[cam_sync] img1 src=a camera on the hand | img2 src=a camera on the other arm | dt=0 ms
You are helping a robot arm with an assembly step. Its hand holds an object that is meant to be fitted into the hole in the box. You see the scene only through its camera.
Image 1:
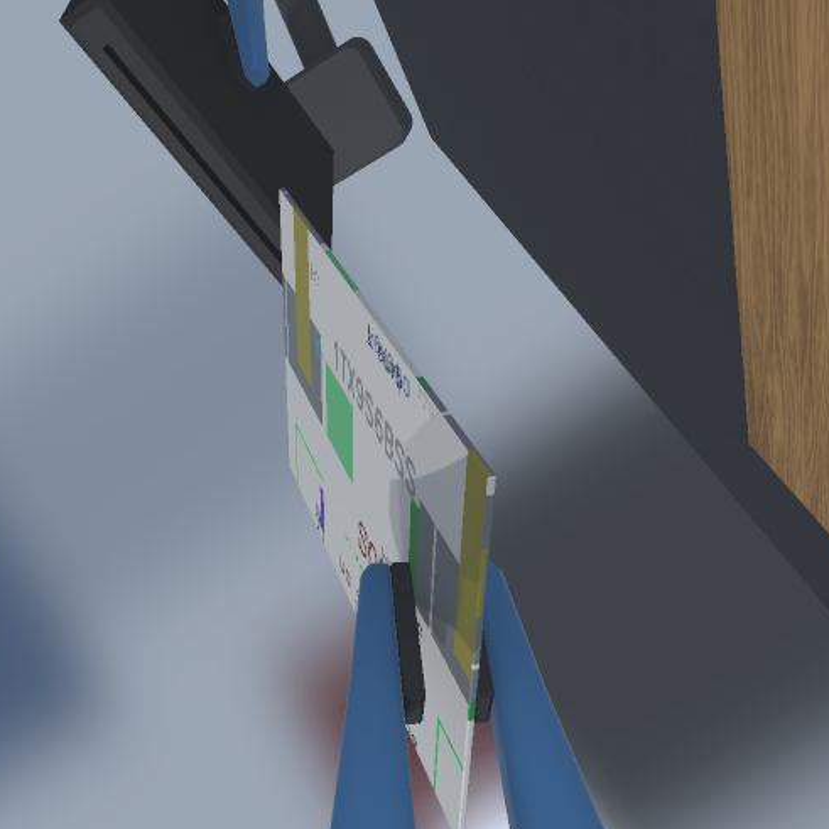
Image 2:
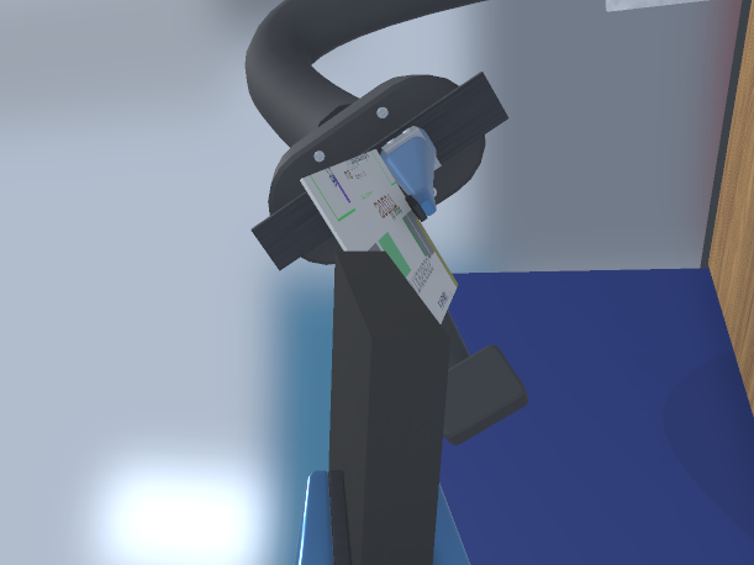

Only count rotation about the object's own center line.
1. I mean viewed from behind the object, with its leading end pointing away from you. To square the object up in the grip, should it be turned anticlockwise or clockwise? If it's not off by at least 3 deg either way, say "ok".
ok
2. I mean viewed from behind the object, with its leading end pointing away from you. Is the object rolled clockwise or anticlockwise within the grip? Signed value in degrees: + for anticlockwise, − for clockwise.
1
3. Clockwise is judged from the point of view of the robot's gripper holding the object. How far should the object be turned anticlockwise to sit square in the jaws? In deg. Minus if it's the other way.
-1
